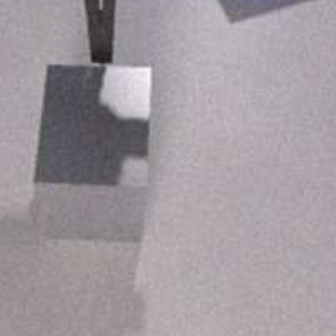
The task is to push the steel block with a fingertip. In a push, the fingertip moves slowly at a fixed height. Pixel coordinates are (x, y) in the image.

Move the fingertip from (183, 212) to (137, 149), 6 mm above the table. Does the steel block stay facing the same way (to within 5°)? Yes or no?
No
